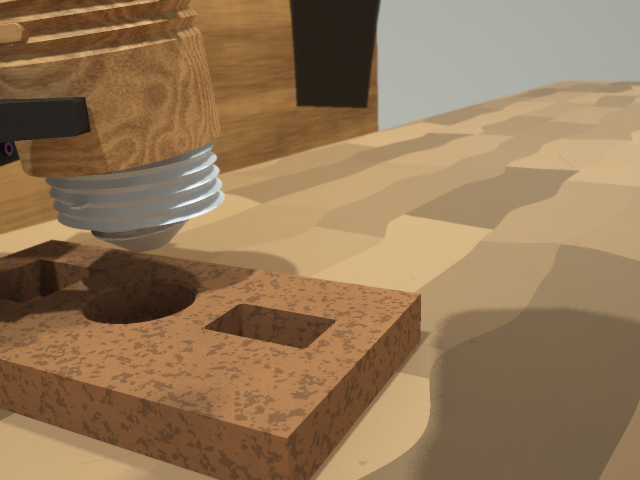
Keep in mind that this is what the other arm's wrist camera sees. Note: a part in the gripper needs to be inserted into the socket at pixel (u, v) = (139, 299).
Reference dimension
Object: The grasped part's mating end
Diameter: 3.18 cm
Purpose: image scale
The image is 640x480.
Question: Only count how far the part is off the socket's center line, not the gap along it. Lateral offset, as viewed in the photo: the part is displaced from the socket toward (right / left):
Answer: Right
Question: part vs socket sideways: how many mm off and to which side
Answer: 5 mm, right
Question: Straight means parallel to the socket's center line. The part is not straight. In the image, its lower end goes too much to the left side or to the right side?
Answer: right
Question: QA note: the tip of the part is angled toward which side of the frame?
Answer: Right
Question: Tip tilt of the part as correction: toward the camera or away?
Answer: As correction, the tip should be tilted 3° toward the camera.
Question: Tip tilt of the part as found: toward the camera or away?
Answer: As found, the tip is tilted 3° away from the camera.
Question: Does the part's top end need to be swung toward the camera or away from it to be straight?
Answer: The top end needs to be swung away from the camera.
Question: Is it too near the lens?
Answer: No
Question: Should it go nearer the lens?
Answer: Yes
